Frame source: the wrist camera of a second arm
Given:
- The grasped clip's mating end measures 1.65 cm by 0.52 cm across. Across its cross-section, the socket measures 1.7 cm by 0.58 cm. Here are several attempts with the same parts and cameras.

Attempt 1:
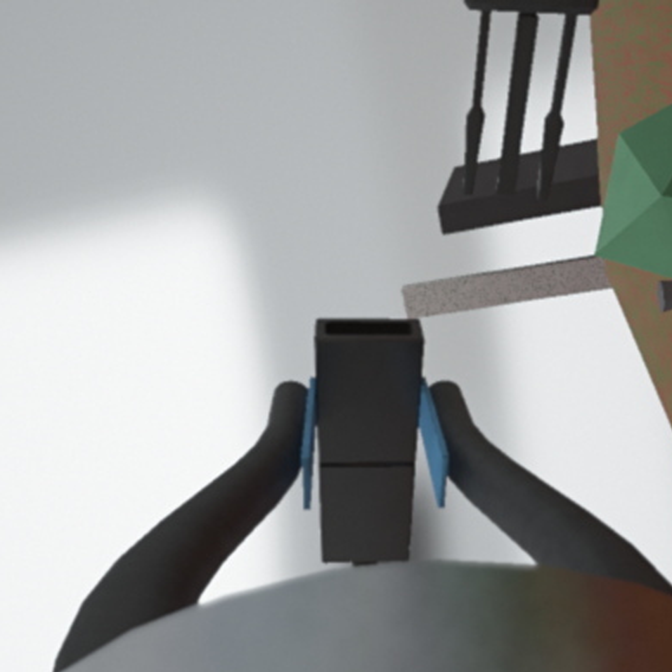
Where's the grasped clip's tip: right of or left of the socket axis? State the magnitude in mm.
Right, 23.5 mm
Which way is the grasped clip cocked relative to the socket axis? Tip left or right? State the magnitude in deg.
0°
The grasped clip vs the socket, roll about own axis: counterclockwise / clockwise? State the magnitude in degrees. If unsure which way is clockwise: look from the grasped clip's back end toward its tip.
Clockwise, 12°
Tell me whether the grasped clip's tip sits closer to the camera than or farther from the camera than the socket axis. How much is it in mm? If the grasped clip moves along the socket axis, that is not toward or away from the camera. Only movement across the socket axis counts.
Farther, 7.3 mm
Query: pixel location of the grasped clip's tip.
x=505, y=193

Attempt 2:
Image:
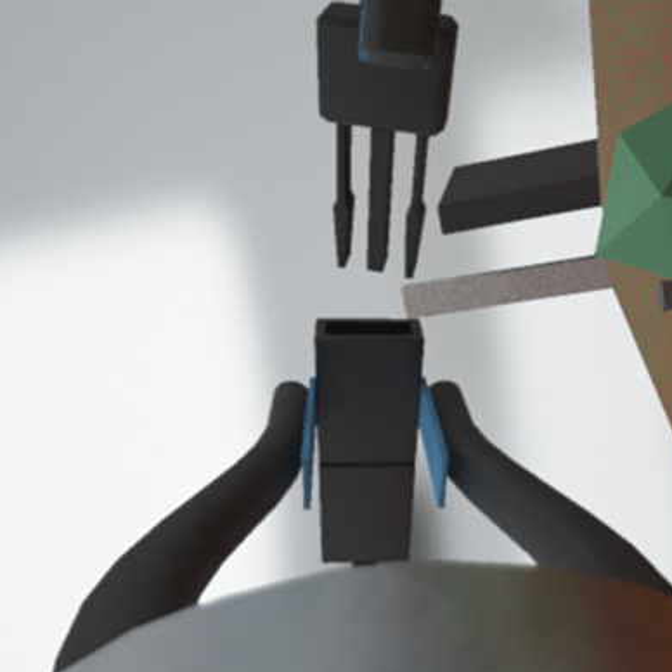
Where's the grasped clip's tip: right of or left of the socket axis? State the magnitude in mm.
Right, 1.4 mm
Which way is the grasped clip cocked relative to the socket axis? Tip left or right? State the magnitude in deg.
Left, 1°
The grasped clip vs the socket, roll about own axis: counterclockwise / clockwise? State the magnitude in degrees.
Clockwise, 14°
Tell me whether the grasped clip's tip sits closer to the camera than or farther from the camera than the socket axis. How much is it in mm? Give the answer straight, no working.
Farther, 6.5 mm
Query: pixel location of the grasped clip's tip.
x=377, y=265

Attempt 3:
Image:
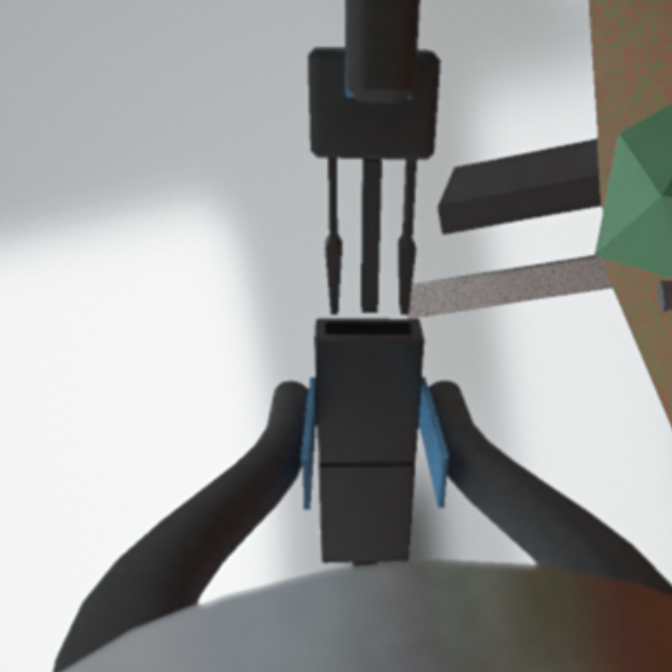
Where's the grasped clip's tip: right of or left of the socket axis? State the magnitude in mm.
0.0 mm
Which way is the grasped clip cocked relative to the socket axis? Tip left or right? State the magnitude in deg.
0°
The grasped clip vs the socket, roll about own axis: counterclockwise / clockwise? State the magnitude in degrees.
0°
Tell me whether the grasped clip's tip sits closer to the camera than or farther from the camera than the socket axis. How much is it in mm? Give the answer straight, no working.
0.0 mm
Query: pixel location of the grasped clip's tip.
x=369, y=309

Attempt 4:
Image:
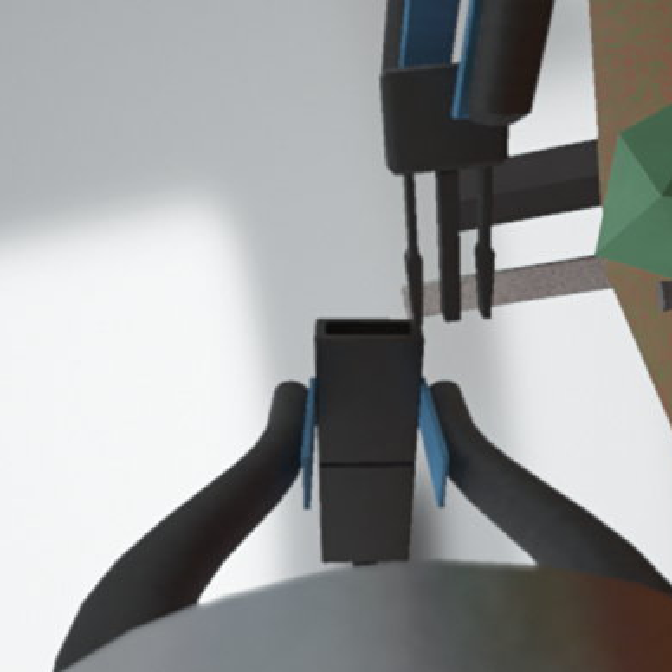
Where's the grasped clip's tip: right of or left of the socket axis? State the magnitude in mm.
Right, 15.7 mm
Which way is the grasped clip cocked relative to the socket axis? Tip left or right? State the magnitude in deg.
Right, 6°
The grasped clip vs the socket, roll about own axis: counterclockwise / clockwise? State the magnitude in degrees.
Counterclockwise, 2°
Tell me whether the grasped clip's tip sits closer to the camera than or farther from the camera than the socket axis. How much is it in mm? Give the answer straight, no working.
Farther, 1.5 mm
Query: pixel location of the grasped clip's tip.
x=450, y=317

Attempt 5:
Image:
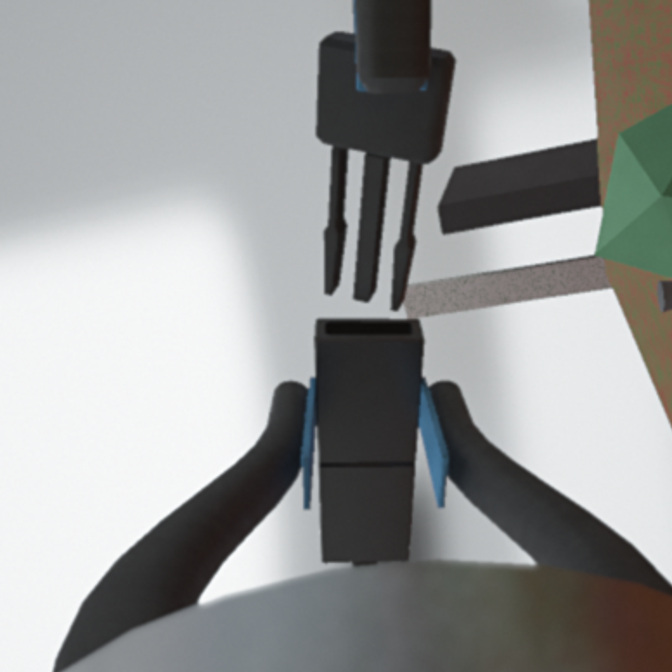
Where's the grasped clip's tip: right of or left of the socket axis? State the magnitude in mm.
Left, 0.9 mm
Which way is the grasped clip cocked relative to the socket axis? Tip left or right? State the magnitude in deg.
Left, 4°
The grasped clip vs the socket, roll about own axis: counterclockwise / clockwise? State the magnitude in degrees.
Clockwise, 19°
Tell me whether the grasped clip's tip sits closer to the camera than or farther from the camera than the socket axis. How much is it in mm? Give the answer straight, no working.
Farther, 2.3 mm
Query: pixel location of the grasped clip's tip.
x=364, y=297

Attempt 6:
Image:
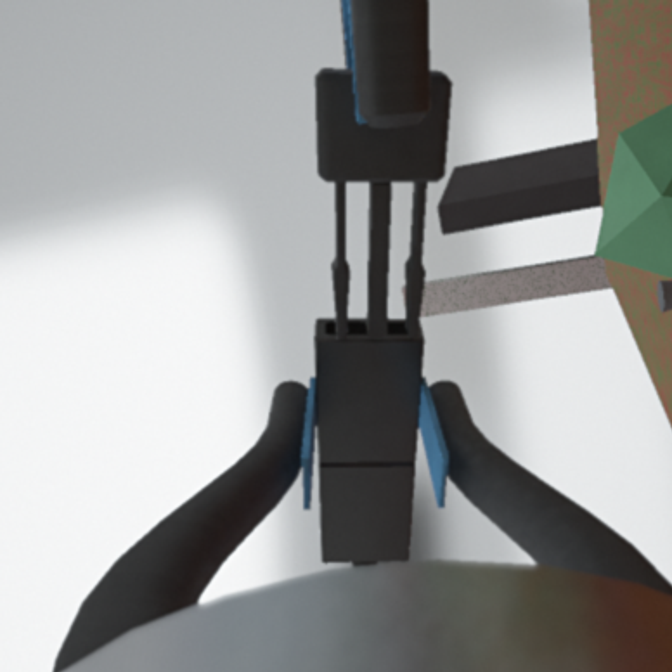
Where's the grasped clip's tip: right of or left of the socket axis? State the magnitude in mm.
Right, 1.5 mm
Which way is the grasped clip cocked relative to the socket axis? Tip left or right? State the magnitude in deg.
0°
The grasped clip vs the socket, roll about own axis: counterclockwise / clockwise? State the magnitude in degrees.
Counterclockwise, 3°
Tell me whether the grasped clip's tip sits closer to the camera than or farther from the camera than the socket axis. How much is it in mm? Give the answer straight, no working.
Closer, 5.0 mm
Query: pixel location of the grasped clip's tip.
x=376, y=332

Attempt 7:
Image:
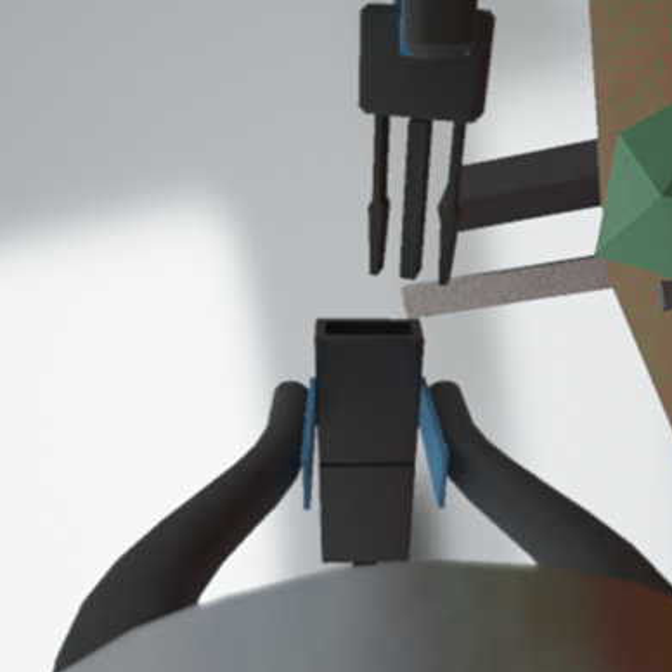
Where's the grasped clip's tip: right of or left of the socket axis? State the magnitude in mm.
Right, 7.6 mm
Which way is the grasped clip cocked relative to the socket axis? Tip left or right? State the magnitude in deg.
Left, 1°
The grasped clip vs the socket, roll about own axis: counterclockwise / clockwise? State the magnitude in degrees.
Clockwise, 19°
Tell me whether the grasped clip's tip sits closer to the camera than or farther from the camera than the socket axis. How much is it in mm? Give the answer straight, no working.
Farther, 2.9 mm
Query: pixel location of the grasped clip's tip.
x=410, y=275

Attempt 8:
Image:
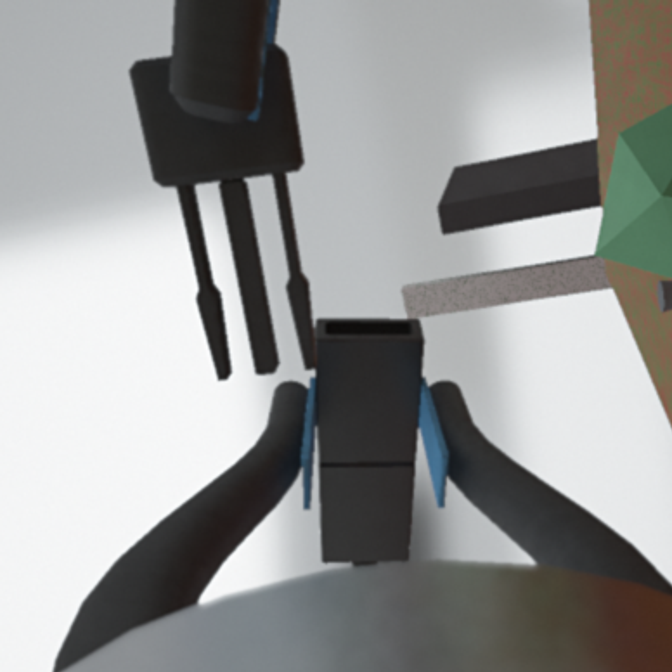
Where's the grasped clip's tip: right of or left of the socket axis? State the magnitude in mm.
Left, 17.3 mm
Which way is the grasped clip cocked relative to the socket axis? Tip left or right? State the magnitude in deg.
Right, 7°
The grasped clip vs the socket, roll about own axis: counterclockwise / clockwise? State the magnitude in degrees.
0°
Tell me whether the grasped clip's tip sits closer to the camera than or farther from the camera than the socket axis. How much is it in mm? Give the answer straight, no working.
Closer, 26.6 mm
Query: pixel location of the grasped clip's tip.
x=268, y=371
